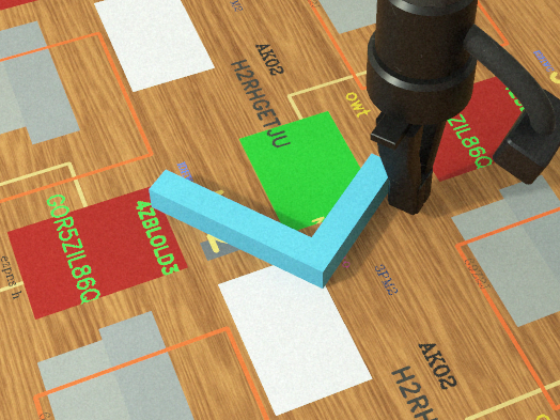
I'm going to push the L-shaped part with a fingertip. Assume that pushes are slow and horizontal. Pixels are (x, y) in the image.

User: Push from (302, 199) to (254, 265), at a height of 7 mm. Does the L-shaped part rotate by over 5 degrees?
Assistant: No.
